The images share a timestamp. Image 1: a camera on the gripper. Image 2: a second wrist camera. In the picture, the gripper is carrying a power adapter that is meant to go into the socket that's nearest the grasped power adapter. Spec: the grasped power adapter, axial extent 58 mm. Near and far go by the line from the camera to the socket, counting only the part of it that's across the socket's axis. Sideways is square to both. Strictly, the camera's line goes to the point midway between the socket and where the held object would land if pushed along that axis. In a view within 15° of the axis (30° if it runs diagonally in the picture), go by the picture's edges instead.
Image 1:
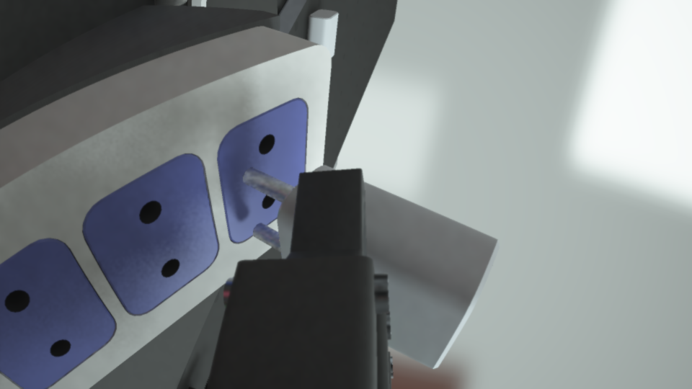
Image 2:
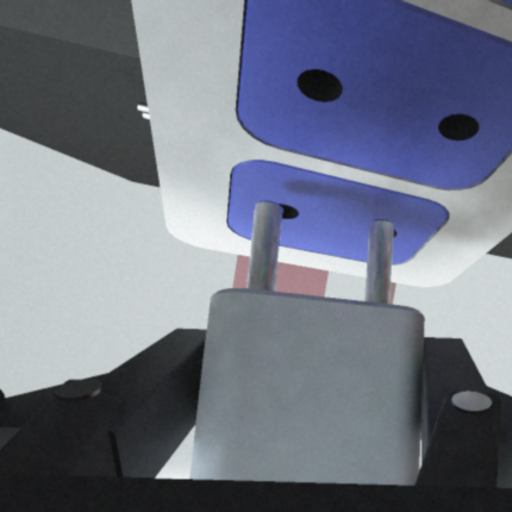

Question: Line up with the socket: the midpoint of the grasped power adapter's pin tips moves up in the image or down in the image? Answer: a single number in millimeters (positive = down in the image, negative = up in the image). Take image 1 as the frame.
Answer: -8.7
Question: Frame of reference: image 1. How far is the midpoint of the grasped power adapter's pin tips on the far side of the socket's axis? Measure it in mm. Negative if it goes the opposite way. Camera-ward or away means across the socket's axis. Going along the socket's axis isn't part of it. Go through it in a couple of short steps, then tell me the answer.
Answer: Image 1: tip at (252,204), socket at (268,173)
Image 2: tip at (327,213), socket at (334,222)
Let g be the gap along the axis, d the offset away from image 1's camera, and s the offset downward in image 1
s ≈ 8.7 mm
In image 1 it looks 0.8 mm out along the axis: 0.81 g + 0.58 d - 0.03 s = 0.8
In image 2 it looks -1.4 mm across the axis (right is positive): -0.89 d - 0.45 s = -1.4
Solving: g = 3.3 mm, d = -2.8 mm
So: -2.8
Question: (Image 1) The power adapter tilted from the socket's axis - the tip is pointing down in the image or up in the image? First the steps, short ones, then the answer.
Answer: Tip at (252,204)
50 mm back along its center line: (435,296)
If it were straight, that would be at (421,319)
The difference has a component of 27.0 px up in the image
At about 4.8 px/mm, that's 27.0 / 4.8 = 5.6 mm
Its tail end leans asin(5.6 / 50) = 6° that way, so its tip points down in the image
So: Down
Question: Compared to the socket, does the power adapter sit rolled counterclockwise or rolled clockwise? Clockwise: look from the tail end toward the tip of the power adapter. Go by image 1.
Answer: Counterclockwise
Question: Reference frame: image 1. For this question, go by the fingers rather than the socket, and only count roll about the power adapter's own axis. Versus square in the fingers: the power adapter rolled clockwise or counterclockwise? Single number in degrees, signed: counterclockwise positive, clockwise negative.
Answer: -17
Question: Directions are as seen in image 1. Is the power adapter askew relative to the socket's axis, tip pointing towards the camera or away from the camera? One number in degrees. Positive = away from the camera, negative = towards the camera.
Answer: -2
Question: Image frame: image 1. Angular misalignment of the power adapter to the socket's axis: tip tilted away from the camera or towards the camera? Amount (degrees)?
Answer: Towards, 2 degrees
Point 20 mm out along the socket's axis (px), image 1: (325,210)
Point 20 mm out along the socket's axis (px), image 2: (324,323)
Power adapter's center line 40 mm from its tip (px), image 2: (309,457)
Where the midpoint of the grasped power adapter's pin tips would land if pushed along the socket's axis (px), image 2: (329,196)
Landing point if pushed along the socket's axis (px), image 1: (244,197)
